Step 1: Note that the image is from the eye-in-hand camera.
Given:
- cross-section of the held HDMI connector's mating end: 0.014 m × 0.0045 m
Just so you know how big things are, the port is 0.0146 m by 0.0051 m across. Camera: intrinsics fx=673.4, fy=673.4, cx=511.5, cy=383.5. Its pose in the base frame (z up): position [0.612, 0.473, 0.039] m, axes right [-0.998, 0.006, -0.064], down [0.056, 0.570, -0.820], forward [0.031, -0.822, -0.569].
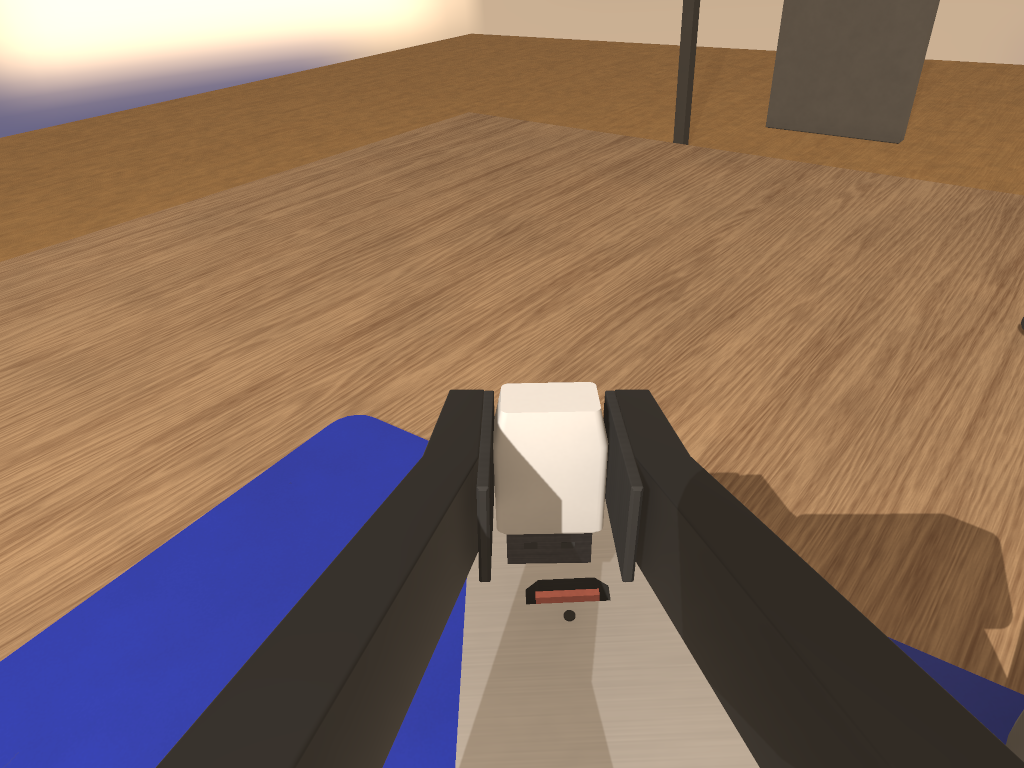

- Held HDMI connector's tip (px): (548, 554)
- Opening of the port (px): (567, 590)
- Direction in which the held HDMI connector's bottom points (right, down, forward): [0.02, 0.87, 0.50]
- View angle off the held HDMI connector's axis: 46°
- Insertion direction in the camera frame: [0.06, 0.82, 0.57]
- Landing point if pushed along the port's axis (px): (549, 583)
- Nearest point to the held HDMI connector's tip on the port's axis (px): (566, 561)
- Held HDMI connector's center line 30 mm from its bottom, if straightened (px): (541, 415)

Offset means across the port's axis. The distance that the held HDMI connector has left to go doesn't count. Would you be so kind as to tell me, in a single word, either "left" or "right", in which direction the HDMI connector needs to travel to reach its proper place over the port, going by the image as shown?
right

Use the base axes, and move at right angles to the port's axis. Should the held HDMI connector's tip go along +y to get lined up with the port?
Yes

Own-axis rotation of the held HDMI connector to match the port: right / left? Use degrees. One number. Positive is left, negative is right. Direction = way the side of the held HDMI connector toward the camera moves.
0

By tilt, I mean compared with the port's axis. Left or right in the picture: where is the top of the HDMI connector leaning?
Right

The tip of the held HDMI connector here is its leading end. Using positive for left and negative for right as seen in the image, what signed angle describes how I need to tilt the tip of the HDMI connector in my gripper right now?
-2°

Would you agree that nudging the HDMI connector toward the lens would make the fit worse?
No

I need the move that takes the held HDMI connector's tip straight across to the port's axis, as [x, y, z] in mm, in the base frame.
[-2.9, 1.7, 0.0]

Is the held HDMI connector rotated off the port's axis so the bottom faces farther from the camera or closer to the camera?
Closer

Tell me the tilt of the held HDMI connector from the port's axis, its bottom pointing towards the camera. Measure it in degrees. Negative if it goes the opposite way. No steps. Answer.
5

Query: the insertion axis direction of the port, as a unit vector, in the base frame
[0.00, 0.00, -1.00]
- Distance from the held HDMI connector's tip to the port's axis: 3.4 mm
